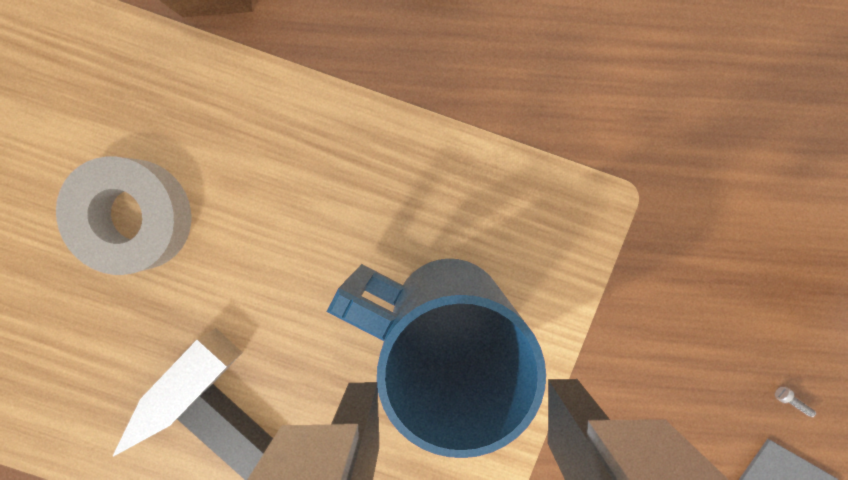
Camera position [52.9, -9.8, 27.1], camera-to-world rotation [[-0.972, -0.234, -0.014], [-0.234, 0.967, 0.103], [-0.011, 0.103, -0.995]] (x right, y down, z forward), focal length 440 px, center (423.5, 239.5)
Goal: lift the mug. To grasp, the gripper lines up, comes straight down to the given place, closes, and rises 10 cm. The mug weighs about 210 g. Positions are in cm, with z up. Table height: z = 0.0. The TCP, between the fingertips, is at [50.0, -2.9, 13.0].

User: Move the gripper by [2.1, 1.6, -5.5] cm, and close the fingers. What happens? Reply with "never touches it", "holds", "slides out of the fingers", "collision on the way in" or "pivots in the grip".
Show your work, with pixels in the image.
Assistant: Open fingertips: [340, 377] and [462, 375]
Their height above the table: 7.5 cm
Way in: clear.
The fingers overlap it by 2.5 cm from their tips.
Width at the pads: 1.1 cm
Once gripped, the pads press on it about 10° from head-on.
Weight: about 210 g
Center of mass: [442, 329], 2.8 cm horizontally from the middle of where it's gripped
The pads can hold that.
Answer: holds
